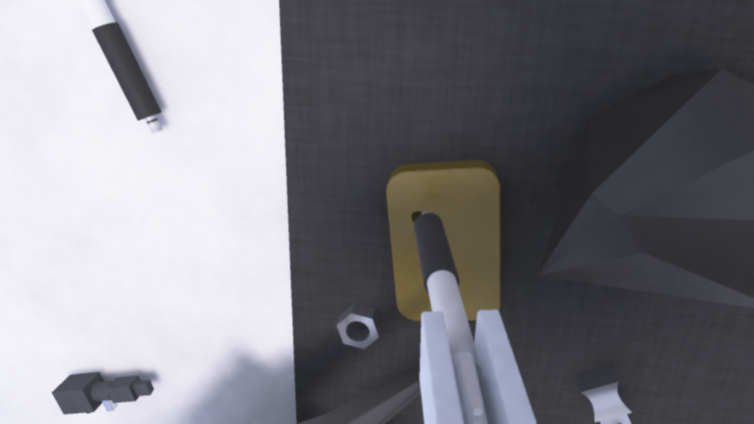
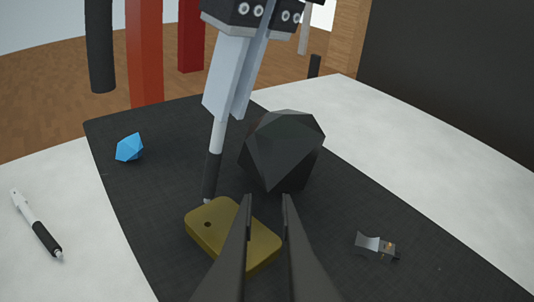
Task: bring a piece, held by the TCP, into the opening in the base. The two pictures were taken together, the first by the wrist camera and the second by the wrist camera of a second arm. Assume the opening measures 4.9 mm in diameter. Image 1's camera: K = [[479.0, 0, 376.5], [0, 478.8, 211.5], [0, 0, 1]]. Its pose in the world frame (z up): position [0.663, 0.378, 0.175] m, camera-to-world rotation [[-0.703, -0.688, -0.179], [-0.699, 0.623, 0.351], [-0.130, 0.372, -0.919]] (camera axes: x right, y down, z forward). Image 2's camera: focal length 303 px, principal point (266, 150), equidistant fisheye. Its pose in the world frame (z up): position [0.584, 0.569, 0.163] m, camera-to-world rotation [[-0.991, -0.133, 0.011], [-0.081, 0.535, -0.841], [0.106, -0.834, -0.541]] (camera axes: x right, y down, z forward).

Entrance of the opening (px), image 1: (417, 217)
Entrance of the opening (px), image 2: (207, 224)

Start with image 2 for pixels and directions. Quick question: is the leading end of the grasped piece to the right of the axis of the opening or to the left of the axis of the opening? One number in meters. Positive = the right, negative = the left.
-0.0002
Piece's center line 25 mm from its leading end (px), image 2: (211, 171)
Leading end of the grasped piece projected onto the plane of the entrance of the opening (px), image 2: (207, 216)

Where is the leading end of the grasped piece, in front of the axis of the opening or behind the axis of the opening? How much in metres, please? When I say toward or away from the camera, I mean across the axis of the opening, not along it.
Behind, 0.0070 m

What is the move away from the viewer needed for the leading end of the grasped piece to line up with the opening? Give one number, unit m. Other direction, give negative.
-0.0070
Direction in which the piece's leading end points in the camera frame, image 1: [-0.01, -0.41, 0.91]
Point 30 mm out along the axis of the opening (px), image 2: (206, 191)

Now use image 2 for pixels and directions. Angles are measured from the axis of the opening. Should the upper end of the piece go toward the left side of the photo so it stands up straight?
Yes

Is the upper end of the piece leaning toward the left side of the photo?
No
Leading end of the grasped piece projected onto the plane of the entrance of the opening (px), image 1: (427, 202)
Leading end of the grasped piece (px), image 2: (206, 201)
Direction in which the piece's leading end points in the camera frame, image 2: [-0.24, 0.84, 0.48]

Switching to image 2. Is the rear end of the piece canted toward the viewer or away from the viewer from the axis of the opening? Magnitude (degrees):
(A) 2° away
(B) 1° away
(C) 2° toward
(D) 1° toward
A

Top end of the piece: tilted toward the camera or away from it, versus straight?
Away
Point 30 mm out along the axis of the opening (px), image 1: (413, 253)
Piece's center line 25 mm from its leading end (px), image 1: (434, 254)
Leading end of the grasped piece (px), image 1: (426, 217)

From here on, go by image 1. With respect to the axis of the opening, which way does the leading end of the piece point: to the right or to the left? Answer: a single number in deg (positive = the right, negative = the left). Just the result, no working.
-8

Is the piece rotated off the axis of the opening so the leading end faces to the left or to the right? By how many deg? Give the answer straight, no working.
Left, 8°

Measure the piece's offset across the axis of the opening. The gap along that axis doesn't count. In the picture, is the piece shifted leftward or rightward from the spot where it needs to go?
It's shifted rightward.

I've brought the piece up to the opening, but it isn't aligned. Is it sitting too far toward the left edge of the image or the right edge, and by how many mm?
The right edge, 2.9 mm
